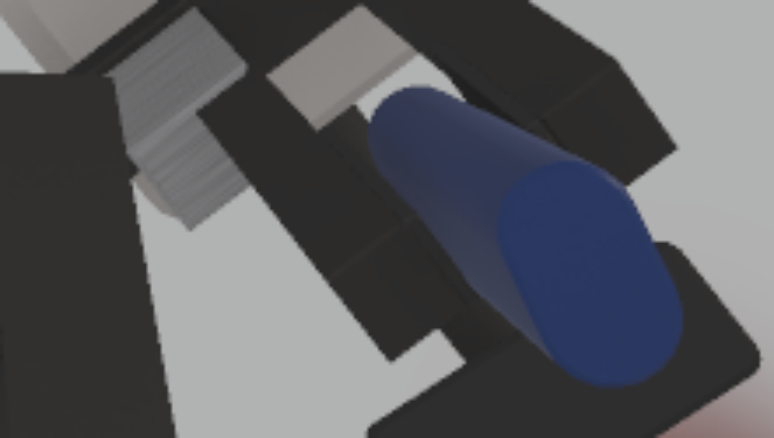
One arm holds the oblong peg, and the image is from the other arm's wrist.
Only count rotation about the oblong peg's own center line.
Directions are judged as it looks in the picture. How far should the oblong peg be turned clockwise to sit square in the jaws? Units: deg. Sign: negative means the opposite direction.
-13
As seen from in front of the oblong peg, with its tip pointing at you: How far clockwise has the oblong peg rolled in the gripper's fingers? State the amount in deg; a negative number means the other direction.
13
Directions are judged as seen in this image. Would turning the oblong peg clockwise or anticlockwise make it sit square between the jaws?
anticlockwise
